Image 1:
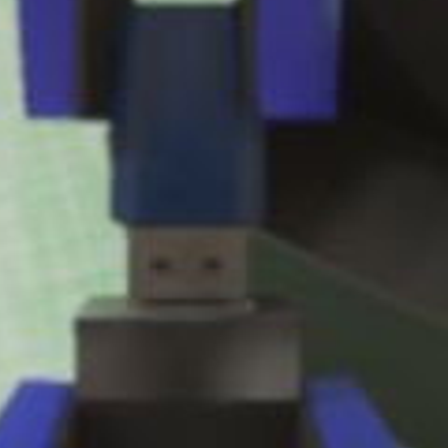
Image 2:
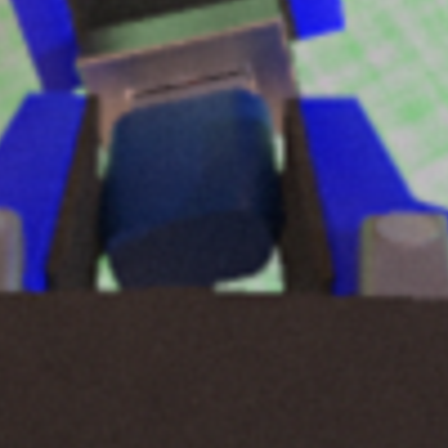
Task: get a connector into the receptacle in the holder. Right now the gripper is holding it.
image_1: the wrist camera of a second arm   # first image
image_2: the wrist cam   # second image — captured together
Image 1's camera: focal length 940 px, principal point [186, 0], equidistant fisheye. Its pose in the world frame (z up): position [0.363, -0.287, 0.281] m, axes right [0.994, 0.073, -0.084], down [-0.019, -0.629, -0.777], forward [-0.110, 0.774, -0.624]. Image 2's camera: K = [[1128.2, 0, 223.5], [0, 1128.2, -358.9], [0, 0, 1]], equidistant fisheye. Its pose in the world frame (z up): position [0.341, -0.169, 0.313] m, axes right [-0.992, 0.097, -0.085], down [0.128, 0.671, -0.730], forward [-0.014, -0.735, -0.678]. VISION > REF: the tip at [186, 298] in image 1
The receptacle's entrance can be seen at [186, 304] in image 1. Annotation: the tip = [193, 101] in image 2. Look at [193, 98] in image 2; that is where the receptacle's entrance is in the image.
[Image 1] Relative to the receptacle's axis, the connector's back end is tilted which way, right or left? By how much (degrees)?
0 deg
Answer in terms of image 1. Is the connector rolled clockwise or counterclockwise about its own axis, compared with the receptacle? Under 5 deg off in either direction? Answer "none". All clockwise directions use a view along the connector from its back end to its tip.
none
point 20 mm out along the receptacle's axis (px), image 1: [186, 138]
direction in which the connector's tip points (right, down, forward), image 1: [0.00, 0.99, -0.17]
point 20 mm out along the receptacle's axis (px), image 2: [191, 175]
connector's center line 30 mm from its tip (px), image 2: [190, 227]
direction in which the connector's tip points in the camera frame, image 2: [-0.02, -0.02, 1.00]
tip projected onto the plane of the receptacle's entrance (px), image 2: [193, 98]
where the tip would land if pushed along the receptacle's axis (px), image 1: [186, 304]
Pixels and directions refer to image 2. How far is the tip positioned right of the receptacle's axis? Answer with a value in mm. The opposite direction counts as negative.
0.0
